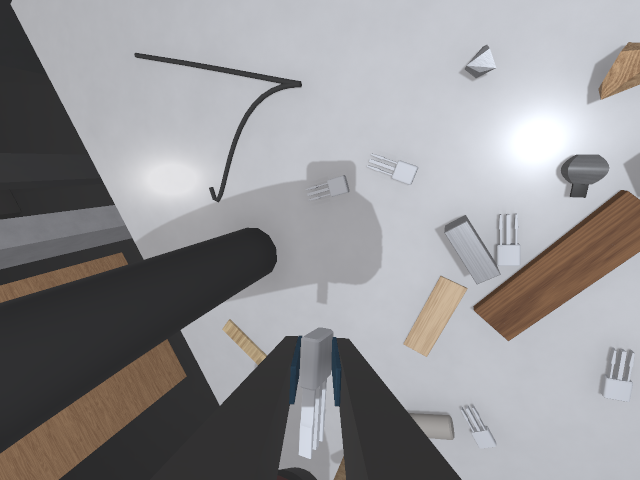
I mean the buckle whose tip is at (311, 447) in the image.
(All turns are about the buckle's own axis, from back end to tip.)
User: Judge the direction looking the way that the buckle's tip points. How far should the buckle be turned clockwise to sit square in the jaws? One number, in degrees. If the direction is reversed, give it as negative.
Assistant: -22.3
